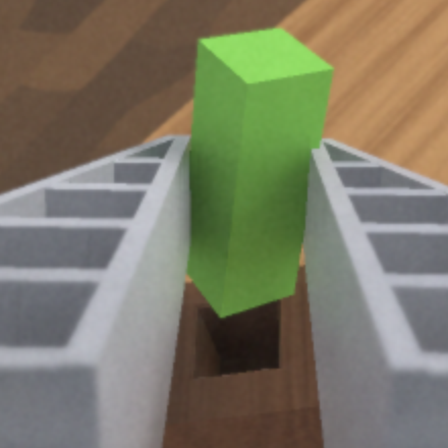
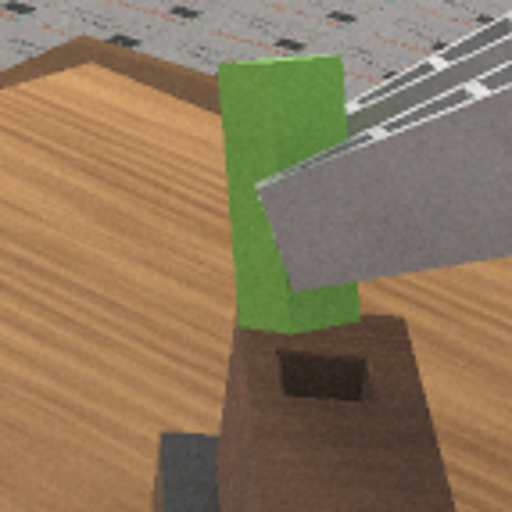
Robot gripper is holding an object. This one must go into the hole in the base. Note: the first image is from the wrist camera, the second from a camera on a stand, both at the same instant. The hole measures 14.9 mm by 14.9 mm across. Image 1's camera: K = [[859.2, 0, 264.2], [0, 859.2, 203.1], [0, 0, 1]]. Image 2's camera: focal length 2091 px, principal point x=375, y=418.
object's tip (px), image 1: x=236, y=280
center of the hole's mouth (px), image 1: x=236, y=335
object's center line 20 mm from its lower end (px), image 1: x=249, y=184
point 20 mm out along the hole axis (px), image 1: x=205, y=262
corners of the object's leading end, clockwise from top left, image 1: x=181, y=266, x=251, y=246, x=293, y=294, x=220, y=317
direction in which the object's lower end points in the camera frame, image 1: [-0.11, 0.81, 0.57]
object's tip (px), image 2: x=299, y=323
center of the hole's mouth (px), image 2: x=327, y=375
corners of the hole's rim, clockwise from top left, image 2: x=279, y=350, x=367, y=357, x=376, y=401, x=285, y=394
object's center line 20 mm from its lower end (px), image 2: x=290, y=201
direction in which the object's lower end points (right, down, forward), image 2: [0.07, 0.98, 0.20]
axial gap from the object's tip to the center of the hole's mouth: 8.1 mm
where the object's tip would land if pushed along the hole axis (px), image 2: x=293, y=367
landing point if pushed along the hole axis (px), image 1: x=247, y=308

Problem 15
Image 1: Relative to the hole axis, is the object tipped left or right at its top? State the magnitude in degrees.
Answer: right, 21 degrees

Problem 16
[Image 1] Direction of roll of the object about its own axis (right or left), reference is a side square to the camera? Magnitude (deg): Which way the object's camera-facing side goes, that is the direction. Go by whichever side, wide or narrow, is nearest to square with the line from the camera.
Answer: right, 34 degrees

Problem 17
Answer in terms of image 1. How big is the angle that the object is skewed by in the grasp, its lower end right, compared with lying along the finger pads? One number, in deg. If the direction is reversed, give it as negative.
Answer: -5

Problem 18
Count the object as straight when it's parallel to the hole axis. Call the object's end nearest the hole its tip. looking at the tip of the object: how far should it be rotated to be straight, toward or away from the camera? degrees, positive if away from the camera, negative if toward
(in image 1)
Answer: +4°

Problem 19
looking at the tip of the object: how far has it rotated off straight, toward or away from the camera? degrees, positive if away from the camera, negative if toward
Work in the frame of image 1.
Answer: -4°

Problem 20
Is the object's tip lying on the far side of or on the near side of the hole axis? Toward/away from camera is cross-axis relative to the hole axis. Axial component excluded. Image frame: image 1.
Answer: far side

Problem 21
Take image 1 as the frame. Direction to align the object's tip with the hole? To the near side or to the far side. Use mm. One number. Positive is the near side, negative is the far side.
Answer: 4.6

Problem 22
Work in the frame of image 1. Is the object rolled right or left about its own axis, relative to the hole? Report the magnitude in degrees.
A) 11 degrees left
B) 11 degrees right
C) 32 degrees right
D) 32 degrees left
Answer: C

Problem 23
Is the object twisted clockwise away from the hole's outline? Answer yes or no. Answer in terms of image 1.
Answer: No

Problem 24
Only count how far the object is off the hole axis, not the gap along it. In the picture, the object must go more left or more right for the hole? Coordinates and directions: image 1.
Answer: More left

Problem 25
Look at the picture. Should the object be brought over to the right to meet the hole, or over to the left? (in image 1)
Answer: left

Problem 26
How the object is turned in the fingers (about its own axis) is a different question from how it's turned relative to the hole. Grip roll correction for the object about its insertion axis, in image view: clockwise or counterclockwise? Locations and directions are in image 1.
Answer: clockwise

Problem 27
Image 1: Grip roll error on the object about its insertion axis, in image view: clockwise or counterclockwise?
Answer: counterclockwise
